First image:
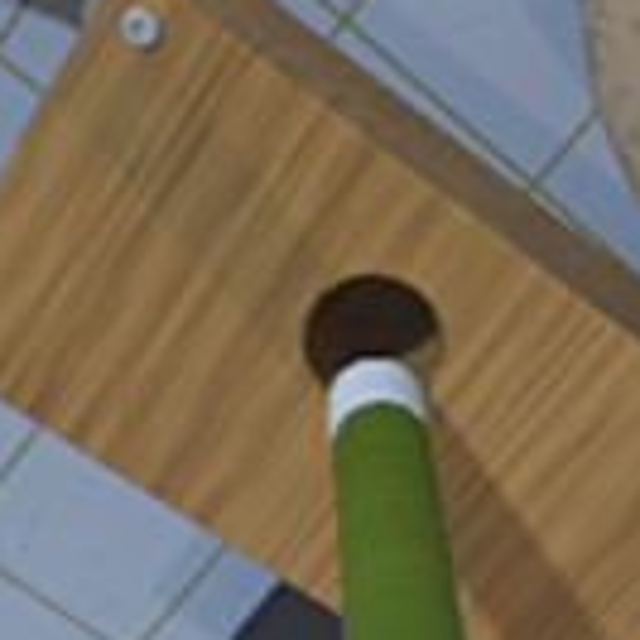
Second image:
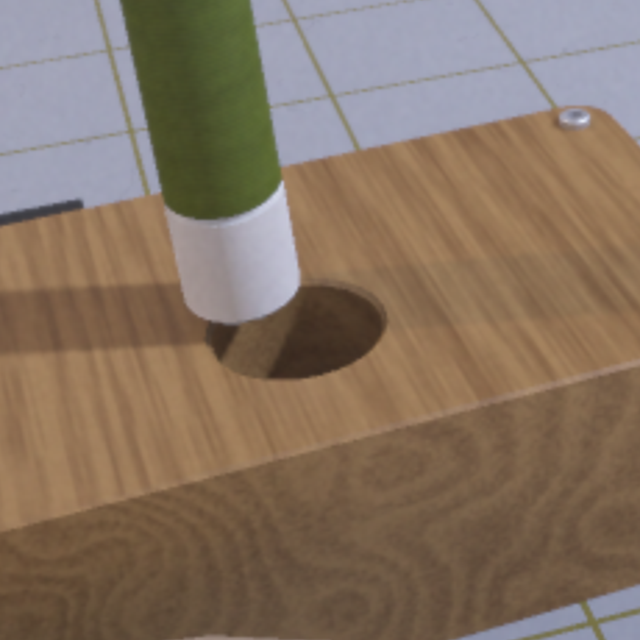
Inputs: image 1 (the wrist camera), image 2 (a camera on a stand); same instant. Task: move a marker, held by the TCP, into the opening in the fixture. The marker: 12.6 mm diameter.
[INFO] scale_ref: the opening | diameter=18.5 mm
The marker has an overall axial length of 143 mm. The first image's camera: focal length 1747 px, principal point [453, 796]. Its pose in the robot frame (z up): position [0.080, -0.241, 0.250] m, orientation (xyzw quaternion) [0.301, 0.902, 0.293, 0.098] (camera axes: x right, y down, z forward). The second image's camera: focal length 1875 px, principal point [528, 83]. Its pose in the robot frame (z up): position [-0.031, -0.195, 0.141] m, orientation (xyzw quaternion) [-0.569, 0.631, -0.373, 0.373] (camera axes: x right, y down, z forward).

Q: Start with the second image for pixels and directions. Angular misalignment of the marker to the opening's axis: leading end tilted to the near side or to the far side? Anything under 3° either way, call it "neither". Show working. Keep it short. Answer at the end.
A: Leading end at [243, 293]
30 mm back along its center line: [196, 55]
If it were straight, that would be at [210, 44]
The difference has a component of 8.5 px to the near side
At about 4.09 px/mm, that's 8.5 / 4.09 = 2.1 mm
Its back end leans asin(2.1 / 30) = 4° that way, so its leading end points to the far side
=> far side
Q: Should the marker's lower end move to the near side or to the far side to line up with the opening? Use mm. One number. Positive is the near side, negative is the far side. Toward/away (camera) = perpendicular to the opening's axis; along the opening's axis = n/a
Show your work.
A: The second image: leading end at [243, 293], opening at [296, 327]
The first image: leading end at [376, 402], opening at [373, 345]
Let g be the gap along the axis, d the offset away from the second image's camera, and s the offset to the right in the second image
s ≈ -5.2 mm
In the second image it looks 4.4 mm out along the axis: 0.84 g + 0.55 d + 0.01 s = 4.4
In the first image it looks 1.0 mm across the axis (right is positive): -0.64 d - 0.77 s = 1.0
Solving: g = 2.2 mm, d = 4.7 mm
=> 4.7
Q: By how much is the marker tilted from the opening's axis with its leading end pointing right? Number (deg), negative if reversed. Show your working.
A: Leading end at [243, 293]
30 mm back along its center line: [196, 55]
If it were straight, that would be at [210, 44]
The difference has a component of 14.8 px left
At about 10.01 px/mm, that's 14.8 / 10.01 = 1.5 mm
Its back end leans asin(1.5 / 30) = 3° that way, so its leading end points right
=> 3
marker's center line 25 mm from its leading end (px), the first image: [385, 483]
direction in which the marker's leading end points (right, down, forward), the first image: [-0.08, -0.58, 0.81]
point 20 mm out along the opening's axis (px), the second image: [277, 164]
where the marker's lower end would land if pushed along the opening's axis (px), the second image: [245, 310]
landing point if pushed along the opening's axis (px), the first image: [376, 396]
